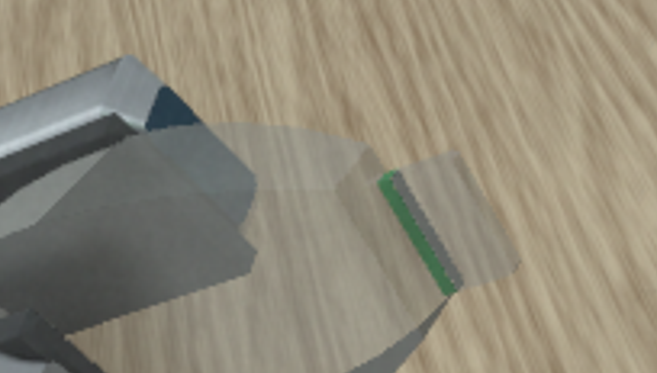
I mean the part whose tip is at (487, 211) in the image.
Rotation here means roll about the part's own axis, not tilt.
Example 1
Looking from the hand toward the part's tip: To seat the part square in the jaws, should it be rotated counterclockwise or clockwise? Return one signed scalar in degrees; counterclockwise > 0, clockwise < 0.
-18
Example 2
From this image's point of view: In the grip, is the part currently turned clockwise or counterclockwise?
clockwise
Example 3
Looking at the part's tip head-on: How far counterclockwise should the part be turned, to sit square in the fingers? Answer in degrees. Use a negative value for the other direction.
18
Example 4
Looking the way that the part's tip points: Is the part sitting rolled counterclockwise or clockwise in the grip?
counterclockwise
